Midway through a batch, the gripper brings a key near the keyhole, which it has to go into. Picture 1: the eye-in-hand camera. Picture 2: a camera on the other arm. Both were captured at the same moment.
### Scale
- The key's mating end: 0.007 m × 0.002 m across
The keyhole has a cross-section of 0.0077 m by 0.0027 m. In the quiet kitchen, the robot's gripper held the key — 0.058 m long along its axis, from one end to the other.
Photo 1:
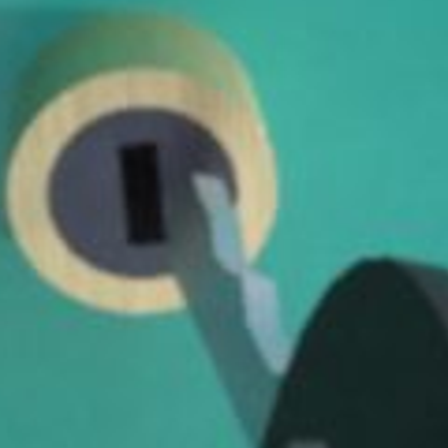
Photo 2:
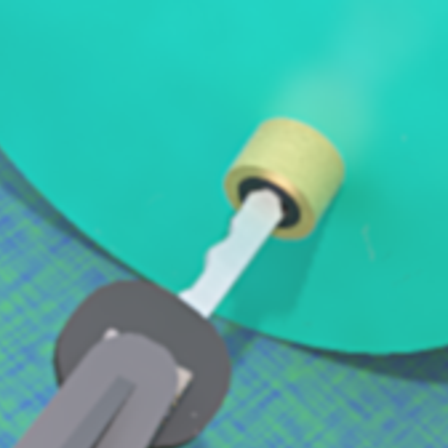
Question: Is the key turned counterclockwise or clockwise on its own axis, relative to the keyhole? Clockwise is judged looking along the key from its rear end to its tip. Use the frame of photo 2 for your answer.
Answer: Clockwise
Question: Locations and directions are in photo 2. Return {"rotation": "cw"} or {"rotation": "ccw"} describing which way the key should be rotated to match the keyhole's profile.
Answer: {"rotation": "ccw"}
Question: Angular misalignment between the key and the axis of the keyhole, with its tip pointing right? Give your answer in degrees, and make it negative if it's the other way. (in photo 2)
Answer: 3
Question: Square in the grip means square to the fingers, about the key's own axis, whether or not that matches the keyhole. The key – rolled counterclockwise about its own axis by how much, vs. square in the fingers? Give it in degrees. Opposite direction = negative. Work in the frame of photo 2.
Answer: -12
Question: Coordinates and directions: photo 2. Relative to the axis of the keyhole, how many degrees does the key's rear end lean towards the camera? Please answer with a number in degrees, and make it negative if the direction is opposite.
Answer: 7
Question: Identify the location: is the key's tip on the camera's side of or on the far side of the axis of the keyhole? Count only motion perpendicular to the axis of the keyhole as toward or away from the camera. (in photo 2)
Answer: Camera's side
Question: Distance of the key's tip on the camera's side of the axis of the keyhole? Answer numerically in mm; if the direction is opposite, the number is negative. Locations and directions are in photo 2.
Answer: 2.9
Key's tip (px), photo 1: (186, 201)
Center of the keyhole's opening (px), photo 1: (142, 194)
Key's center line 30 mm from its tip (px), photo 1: (295, 416)
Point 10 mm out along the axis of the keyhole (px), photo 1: (150, 258)
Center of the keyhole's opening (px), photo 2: (269, 202)
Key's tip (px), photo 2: (270, 197)
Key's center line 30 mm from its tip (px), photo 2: (187, 307)
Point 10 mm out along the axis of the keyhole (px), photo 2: (243, 242)
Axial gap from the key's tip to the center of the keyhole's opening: 0.7 mm
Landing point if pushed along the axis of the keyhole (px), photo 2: (272, 194)
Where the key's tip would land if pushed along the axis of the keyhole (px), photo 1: (185, 197)
